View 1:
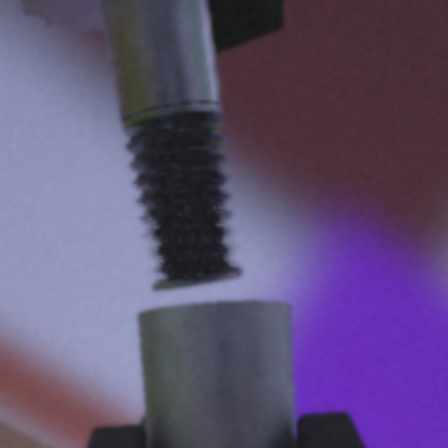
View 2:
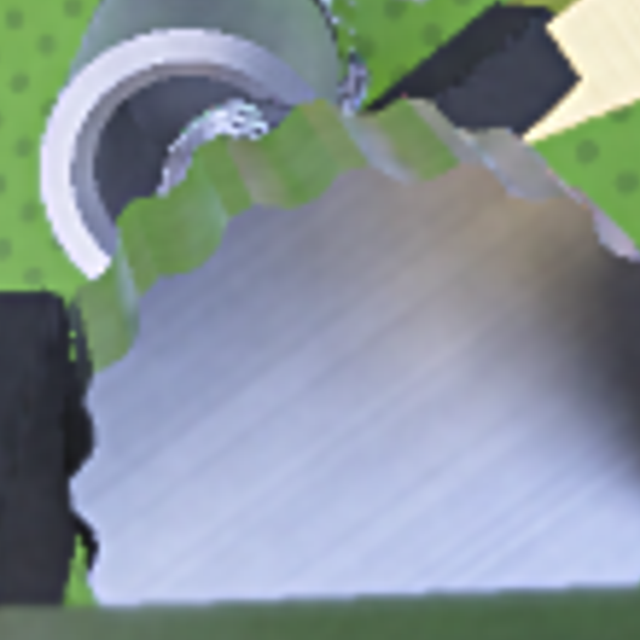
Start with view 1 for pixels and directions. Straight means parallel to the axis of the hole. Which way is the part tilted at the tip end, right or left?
Right
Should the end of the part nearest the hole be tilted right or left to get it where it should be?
left
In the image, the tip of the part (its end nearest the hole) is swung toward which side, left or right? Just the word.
right
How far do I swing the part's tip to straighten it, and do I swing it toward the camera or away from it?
9.9°, toward the camera
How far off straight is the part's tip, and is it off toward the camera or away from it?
9.9°, away from the camera
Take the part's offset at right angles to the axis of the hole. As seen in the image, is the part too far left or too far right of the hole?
Too far left
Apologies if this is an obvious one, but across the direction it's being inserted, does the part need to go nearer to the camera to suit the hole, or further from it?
further
